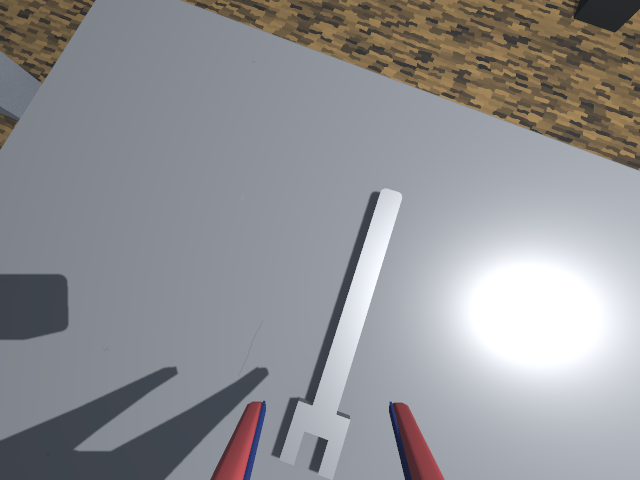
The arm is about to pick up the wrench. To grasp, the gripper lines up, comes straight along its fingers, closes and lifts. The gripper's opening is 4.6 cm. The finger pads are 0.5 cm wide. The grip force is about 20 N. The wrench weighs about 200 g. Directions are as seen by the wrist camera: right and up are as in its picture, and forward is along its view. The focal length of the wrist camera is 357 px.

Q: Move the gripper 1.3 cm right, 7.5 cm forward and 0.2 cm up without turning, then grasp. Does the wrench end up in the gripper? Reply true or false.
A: false

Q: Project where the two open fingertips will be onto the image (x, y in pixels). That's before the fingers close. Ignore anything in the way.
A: (307, 343) and (386, 343)

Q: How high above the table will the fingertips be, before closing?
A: 1.8 cm

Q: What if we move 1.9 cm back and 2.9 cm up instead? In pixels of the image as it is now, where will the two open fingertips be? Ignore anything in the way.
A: (257, 343) and (400, 344)

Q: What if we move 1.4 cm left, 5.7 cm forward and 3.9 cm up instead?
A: (256, 283) and (342, 284)
